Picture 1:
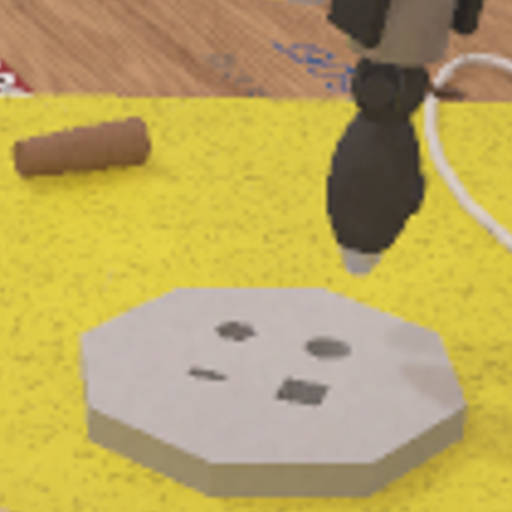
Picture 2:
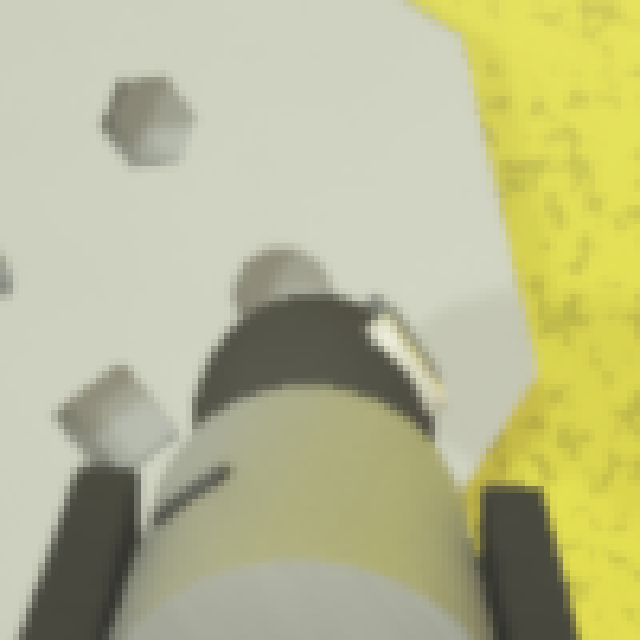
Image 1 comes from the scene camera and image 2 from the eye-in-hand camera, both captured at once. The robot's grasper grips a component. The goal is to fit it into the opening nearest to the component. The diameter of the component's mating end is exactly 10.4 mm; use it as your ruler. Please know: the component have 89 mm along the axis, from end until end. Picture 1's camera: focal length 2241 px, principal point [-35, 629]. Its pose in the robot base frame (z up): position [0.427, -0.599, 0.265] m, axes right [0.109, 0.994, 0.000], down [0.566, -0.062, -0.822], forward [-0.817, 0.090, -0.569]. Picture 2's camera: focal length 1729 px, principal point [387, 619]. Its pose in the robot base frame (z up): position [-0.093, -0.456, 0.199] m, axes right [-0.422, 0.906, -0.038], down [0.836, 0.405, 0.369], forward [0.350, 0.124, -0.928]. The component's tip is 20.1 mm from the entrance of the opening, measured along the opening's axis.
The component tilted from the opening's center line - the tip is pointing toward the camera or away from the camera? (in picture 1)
toward
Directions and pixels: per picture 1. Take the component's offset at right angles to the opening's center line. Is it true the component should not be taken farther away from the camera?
Yes
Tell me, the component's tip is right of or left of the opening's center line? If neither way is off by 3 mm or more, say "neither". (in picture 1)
right
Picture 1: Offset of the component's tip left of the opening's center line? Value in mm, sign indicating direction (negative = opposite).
-5
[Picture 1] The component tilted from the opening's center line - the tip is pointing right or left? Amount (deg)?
left, 3°
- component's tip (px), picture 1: [358, 270]
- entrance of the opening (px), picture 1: [328, 347]
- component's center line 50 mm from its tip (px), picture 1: [392, 68]
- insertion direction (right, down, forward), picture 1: [0.00, 0.82, 0.57]
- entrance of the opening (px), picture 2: [283, 299]
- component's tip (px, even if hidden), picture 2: [316, 359]
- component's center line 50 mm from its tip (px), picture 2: [309, 521]
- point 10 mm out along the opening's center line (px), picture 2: [274, 317]
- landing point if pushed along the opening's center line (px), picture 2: [330, 317]
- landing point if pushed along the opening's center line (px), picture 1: [349, 346]
